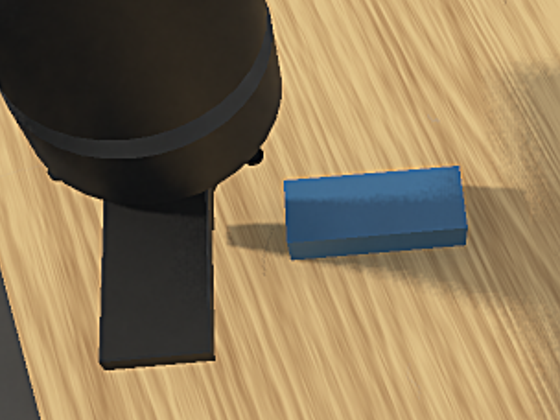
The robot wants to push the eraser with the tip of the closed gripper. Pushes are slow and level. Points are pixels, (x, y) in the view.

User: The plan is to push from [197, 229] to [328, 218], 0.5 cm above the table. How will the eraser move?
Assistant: It slides along with almost no turn.
